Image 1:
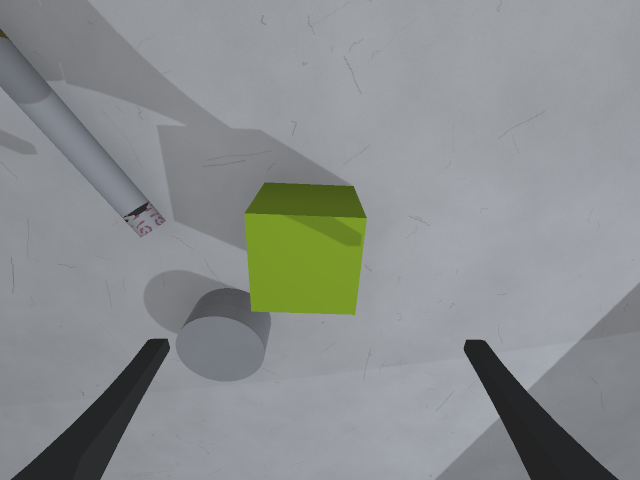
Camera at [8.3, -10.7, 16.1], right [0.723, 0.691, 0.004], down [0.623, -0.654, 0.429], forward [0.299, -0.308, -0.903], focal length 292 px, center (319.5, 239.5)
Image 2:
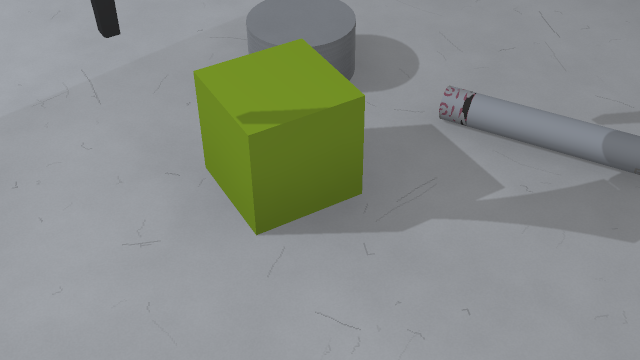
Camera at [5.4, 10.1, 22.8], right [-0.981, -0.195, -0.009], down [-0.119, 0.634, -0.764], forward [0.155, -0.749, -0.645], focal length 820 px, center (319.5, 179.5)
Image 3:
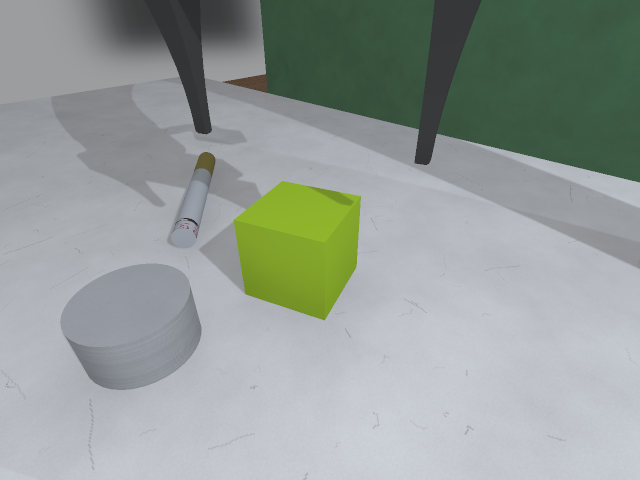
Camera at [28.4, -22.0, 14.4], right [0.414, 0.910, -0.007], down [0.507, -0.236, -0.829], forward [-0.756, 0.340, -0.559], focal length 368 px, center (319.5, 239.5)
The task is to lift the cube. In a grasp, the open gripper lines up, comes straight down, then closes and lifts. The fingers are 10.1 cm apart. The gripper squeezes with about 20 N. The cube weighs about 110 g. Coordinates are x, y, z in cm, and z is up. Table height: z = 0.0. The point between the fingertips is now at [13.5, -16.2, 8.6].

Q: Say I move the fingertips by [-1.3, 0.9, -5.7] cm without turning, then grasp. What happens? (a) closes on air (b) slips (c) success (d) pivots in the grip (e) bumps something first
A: c
